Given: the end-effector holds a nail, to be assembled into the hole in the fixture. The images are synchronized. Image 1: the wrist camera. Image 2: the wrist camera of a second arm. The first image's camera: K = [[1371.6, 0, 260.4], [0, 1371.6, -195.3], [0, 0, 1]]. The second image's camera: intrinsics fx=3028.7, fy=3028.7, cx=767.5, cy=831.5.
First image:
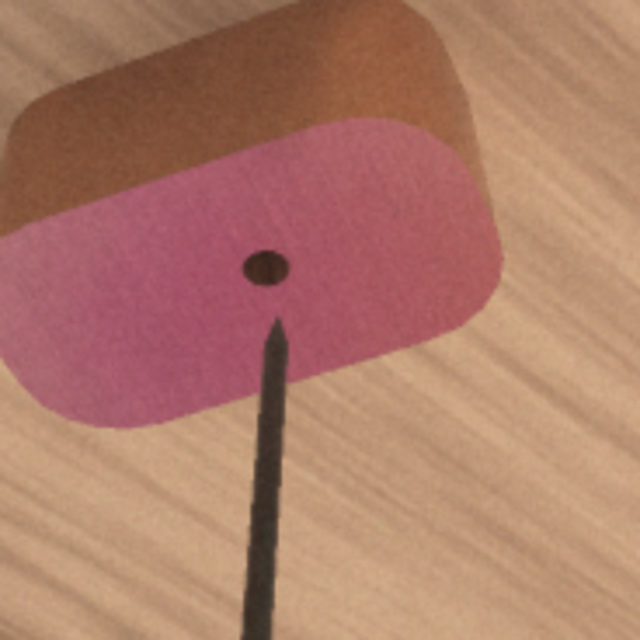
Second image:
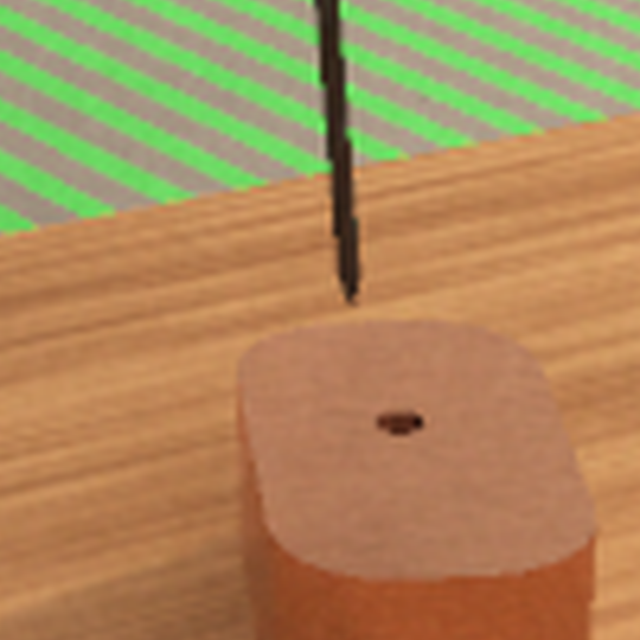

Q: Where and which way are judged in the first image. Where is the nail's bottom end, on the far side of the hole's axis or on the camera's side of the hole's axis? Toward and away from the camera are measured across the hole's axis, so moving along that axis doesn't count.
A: camera's side
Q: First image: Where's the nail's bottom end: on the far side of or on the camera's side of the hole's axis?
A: camera's side
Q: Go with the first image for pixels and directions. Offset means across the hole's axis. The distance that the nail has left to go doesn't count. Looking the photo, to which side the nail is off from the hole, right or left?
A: Right
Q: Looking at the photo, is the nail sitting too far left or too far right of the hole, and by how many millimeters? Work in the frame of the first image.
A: Too far right, 1.0 mm
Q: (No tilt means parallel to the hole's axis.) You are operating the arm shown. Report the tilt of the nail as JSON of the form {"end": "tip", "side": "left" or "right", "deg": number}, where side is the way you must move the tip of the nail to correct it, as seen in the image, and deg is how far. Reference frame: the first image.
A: {"end": "tip", "side": "left", "deg": 4}
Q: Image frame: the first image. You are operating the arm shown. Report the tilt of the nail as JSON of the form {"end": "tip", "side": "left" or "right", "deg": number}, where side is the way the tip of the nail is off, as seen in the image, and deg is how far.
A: {"end": "tip", "side": "right", "deg": 4}
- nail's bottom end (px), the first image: (278, 317)
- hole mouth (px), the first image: (266, 268)
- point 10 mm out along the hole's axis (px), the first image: (267, 352)
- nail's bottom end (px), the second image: (352, 308)
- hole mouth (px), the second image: (399, 422)
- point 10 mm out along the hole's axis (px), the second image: (399, 324)
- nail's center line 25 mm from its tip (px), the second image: (331, 49)
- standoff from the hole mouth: 10.5 mm
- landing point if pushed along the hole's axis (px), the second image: (352, 411)
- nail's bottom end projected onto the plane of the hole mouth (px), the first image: (276, 230)
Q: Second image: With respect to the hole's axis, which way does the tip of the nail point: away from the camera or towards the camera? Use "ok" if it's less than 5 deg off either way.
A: ok
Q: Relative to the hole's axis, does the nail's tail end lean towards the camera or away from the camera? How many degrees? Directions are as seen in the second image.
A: towards, 3 deg
